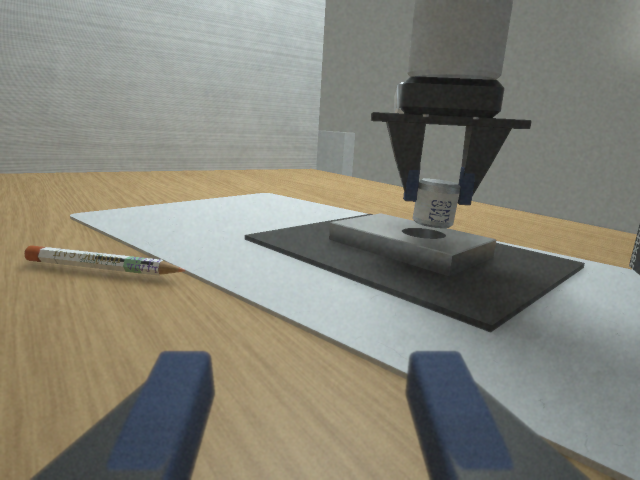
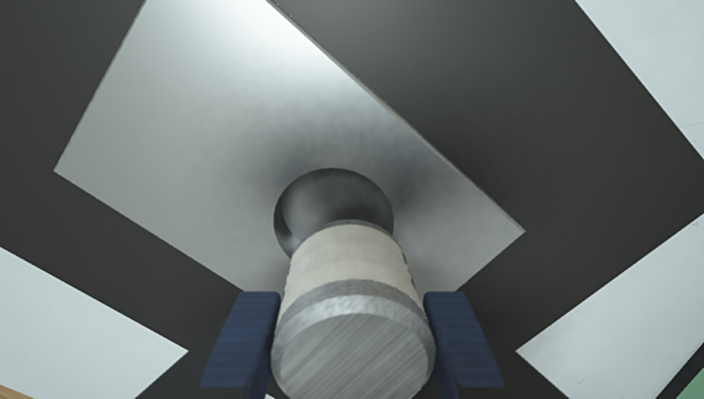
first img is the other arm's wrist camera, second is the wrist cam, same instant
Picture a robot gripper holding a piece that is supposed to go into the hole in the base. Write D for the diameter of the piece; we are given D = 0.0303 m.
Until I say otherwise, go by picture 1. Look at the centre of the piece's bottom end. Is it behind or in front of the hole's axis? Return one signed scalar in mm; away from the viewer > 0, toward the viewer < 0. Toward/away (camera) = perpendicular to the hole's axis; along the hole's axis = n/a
-6.6

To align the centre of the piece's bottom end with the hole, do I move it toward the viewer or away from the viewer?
away
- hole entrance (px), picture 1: [423, 233]
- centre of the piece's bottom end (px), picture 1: [432, 223]
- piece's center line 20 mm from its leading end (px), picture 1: [436, 197]
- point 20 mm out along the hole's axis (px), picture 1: [426, 208]
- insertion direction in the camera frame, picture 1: [-0.05, 0.96, 0.26]
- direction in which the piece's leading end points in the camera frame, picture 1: [-0.10, 0.96, 0.26]
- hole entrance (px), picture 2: [333, 225]
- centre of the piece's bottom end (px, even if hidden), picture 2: [348, 267]
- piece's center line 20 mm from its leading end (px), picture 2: [351, 321]
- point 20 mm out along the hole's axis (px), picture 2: [329, 265]
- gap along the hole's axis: 9.5 mm
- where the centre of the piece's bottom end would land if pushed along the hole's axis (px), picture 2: [348, 248]
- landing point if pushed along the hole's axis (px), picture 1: [430, 235]
